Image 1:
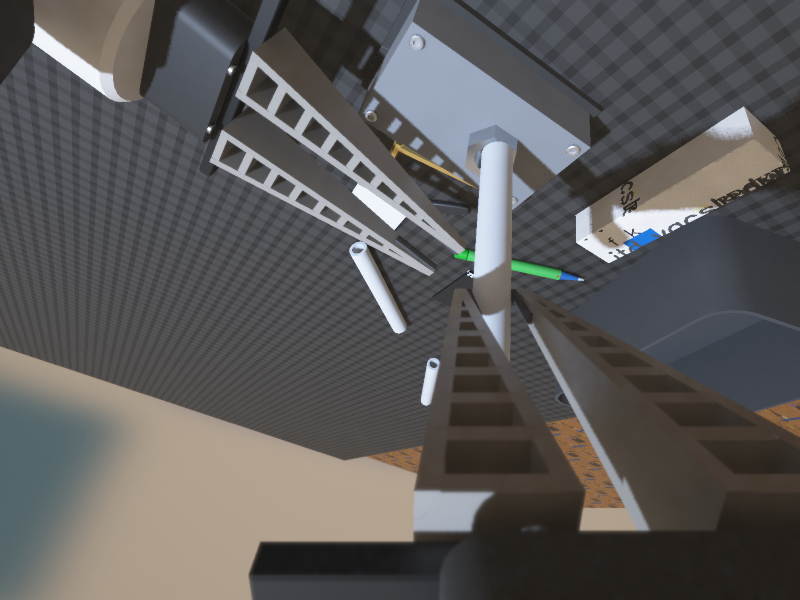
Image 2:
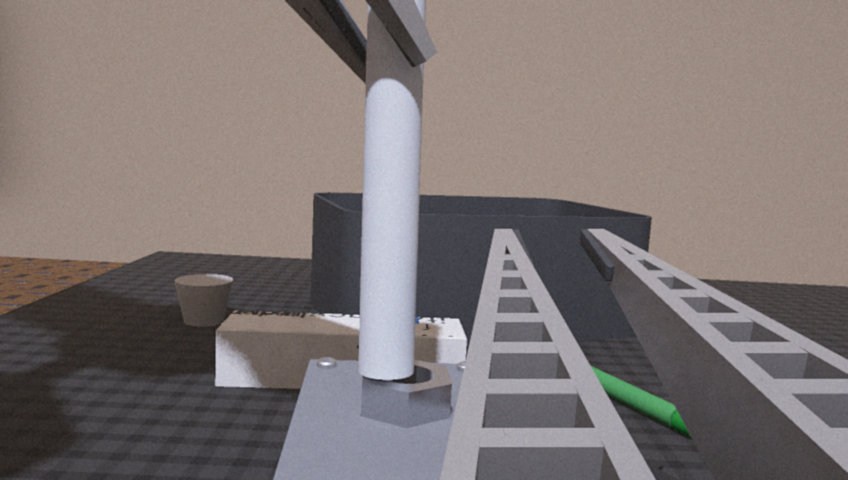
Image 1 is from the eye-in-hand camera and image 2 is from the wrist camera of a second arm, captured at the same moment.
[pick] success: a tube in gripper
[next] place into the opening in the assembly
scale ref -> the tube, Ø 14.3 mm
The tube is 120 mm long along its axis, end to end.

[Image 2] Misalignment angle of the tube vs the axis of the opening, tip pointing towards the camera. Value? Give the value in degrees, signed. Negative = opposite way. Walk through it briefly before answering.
If it were straight, the tube would be seen about 70° from end-on
It's seen about 73° from end-on
Its tail end leans 73 - 70 = 3° away from the camera, so its tip points towards the camera
Answer: 3

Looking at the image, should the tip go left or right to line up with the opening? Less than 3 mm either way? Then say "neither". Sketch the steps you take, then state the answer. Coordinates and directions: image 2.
Tip at (386, 370), opening at (406, 373)
Gap along the axis ≈ 0.5 mm
Pushed straight in, it lands at (385, 372)
Its miss has a component of 20.3 px left
Scale that way ≈ 3.86 px/mm
Offset = 20.3 / 3.86 = 5.3 mm
Answer: right

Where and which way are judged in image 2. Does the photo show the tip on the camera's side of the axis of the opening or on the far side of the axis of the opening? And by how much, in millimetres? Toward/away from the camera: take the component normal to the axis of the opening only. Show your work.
Image 2: tip at (386, 370), opening at (406, 373)
Image 1: tip at (497, 154), opening at (489, 160)
Let g be the gap along the axis, d the offset away from image 2's camera, and s the offset to the right in image 2
s ≈ -5.3 mm
In image 2 it looks 0.5 mm out along the axis: 0.94 g + 0.34 d + 0.01 s = 0.5
In image 1 it looks 3.0 mm across the axis (right is positive): 0.81 d - 0.58 s = 3.0
Solving: g = 0.6 mm, d = -0.1 mm
Answer: camera's side, 0.1 mm
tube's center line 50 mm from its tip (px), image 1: (493, 237)
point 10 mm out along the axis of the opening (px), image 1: (488, 174)
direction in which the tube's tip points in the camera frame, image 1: [0.13, -0.85, 0.52]
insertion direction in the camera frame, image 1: [0.19, -0.83, 0.52]
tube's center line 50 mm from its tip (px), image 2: (391, 177)
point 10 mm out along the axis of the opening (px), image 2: (408, 336)
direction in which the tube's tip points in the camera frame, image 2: [-0.03, 1.00, 0.09]
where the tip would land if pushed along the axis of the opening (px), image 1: (497, 153)

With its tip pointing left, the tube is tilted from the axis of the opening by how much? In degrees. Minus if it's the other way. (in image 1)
3
